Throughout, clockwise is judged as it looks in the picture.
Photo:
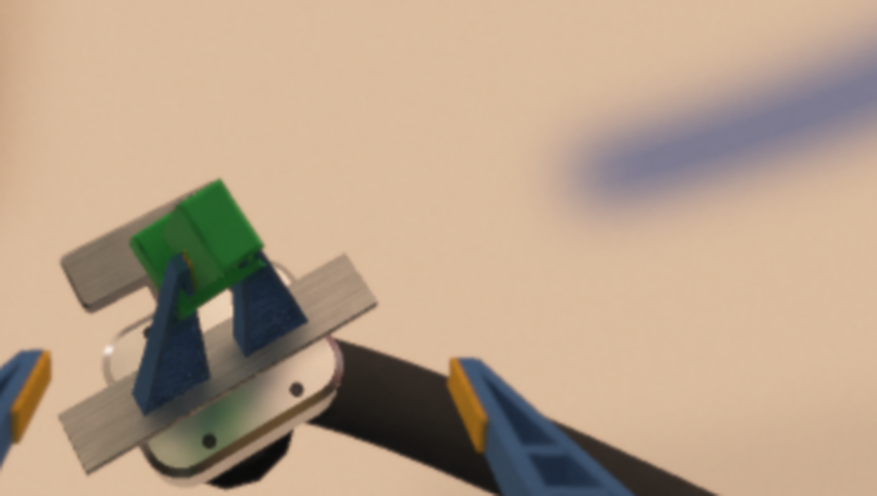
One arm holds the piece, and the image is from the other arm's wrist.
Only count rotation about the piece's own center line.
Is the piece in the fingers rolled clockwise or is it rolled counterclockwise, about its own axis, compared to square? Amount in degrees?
Counterclockwise, 5°
